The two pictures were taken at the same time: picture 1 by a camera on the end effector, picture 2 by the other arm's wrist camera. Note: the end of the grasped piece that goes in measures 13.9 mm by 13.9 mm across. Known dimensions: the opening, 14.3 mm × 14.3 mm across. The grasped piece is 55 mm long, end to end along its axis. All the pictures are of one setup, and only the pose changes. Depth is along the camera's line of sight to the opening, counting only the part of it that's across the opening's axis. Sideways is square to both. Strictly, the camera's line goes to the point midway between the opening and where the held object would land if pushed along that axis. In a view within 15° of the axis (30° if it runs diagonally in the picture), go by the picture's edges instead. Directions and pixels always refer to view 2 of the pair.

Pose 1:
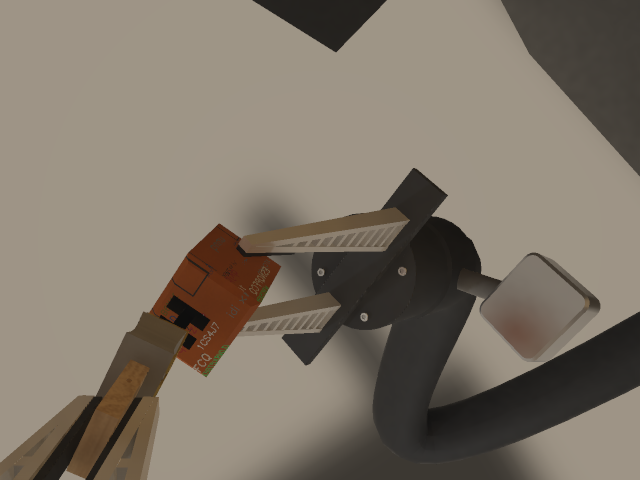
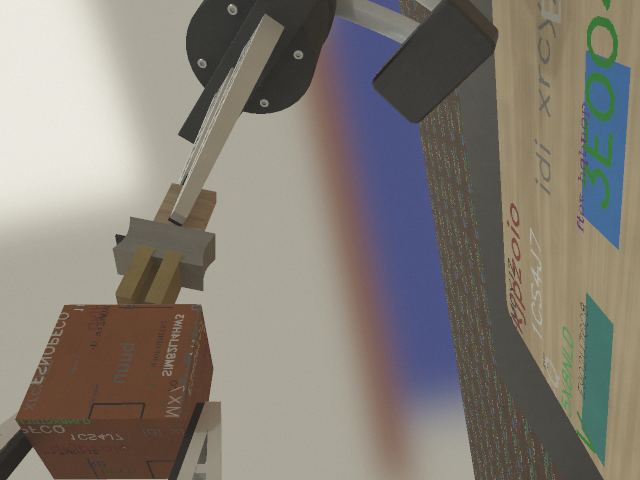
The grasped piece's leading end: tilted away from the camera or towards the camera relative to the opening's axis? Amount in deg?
away, 7 degrees
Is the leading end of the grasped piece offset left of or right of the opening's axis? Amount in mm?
left, 0.5 mm
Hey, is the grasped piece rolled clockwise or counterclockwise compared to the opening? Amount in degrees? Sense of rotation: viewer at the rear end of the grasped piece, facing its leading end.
counterclockwise, 7 degrees
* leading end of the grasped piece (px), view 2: (139, 313)

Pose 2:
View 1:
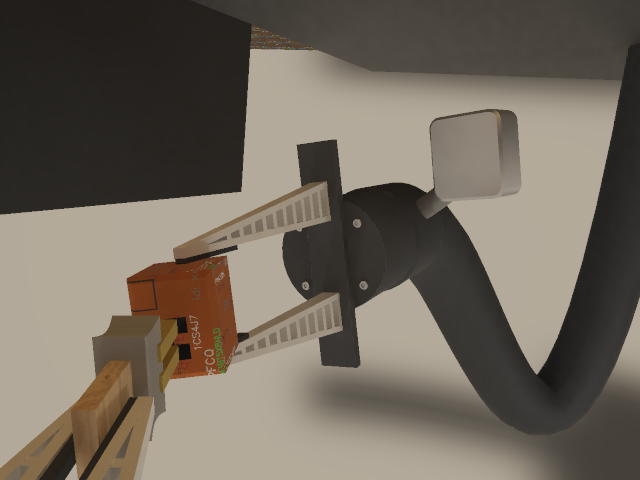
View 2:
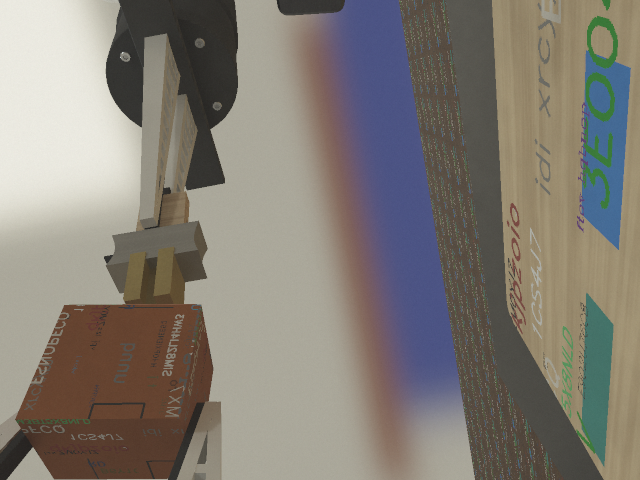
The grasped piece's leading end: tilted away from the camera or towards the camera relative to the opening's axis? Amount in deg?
towards, 3 degrees
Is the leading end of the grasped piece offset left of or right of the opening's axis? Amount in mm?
right, 3.3 mm
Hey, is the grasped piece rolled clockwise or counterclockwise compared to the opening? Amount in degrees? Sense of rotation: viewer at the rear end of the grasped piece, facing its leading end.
clockwise, 7 degrees
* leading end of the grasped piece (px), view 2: (153, 312)

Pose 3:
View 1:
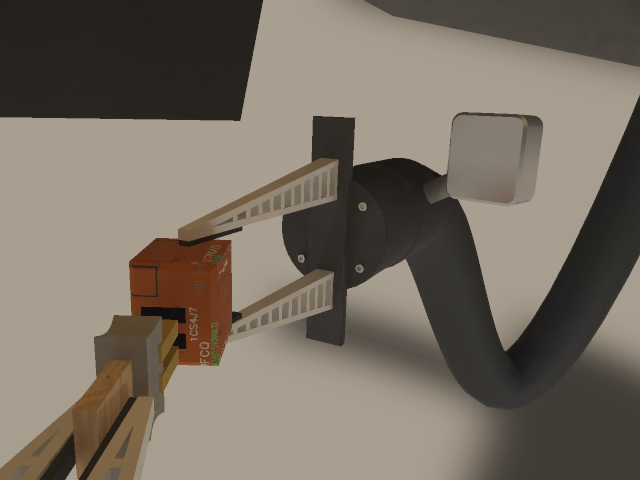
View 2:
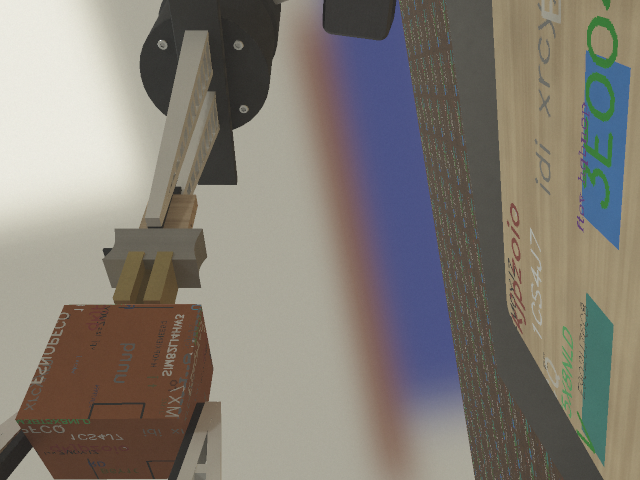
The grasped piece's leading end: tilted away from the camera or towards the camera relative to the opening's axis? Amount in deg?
0 degrees
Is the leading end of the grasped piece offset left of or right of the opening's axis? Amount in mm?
0.0 mm
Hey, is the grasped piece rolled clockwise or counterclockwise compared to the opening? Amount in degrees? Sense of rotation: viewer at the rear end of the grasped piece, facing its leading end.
0 degrees
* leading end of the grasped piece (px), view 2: (141, 315)

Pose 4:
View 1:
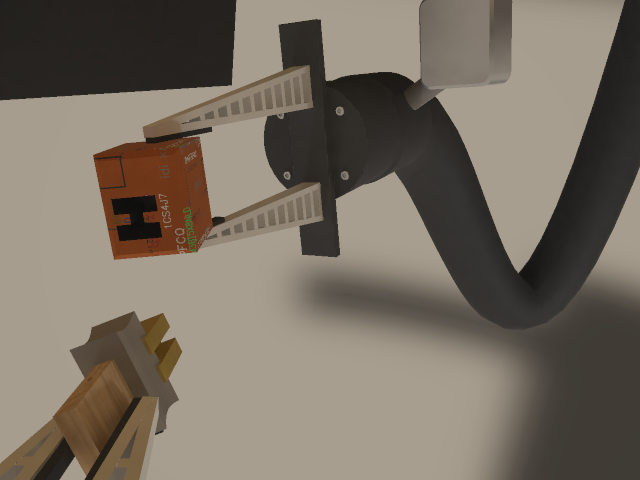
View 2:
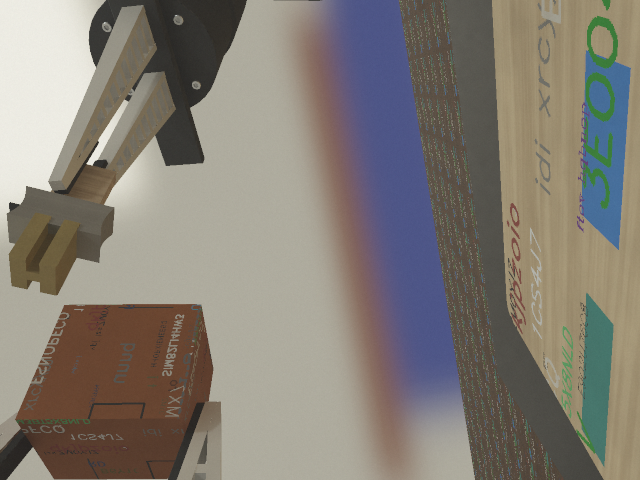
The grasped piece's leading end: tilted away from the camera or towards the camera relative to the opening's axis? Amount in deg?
away, 1 degree
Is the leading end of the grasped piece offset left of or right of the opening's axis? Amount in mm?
left, 32.3 mm
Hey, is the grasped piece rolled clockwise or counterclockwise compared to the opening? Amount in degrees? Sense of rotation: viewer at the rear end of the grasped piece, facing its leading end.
counterclockwise, 16 degrees
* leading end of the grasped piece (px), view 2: (33, 276)
